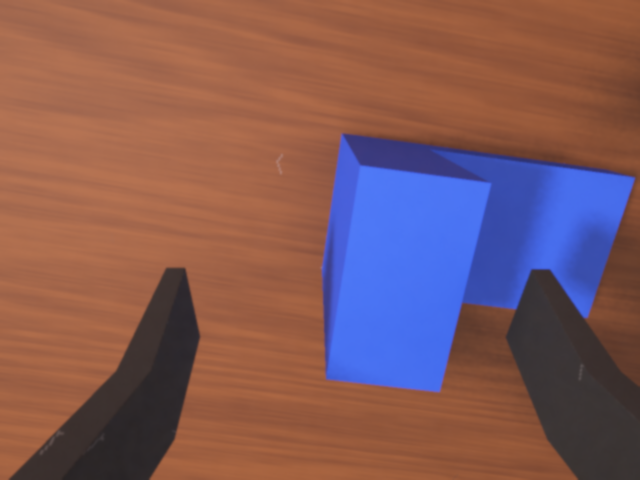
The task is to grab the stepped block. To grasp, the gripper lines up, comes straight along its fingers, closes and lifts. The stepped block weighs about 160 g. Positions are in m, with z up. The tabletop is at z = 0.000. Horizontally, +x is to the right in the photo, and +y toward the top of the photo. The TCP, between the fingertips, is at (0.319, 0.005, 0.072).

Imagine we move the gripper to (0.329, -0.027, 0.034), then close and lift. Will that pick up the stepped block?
No.

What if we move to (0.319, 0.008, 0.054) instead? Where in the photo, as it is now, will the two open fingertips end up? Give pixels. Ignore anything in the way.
(208, 263) and (491, 264)

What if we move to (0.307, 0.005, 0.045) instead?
(175, 264) and (439, 265)
